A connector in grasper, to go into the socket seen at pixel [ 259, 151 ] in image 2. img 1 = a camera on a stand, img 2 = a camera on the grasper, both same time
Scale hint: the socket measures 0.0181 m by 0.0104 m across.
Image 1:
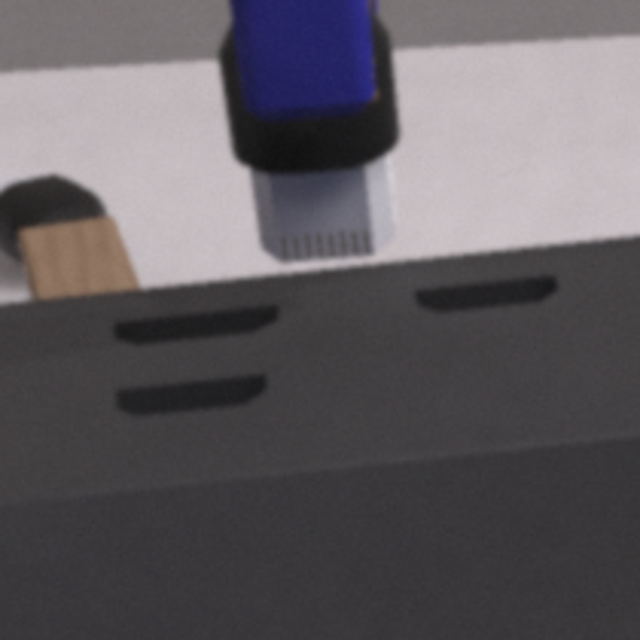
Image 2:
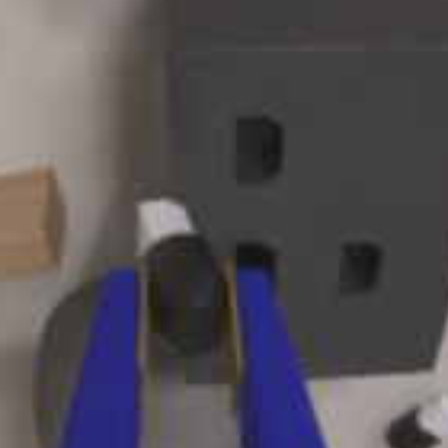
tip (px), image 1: (328, 240)
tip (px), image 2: (160, 230)
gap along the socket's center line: 0.24 cm
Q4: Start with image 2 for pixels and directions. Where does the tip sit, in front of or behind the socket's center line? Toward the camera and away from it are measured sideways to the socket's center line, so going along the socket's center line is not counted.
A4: behind
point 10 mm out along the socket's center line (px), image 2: (263, 178)
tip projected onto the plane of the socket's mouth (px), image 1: (330, 258)
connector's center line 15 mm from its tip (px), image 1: (315, 134)
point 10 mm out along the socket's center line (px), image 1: (479, 215)
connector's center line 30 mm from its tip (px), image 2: (195, 322)
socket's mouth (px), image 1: (486, 294)
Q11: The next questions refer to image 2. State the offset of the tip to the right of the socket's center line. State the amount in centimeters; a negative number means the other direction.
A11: -2.34
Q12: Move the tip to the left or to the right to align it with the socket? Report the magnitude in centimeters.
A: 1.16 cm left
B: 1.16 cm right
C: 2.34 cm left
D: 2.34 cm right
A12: D
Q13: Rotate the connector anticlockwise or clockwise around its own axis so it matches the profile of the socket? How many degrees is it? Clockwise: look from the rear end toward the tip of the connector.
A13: anticlockwise, 3°
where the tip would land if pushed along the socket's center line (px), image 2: (160, 224)
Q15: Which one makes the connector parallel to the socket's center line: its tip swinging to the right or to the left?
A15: right
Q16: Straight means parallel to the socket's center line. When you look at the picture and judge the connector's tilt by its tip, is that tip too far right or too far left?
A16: The tip is too far left.
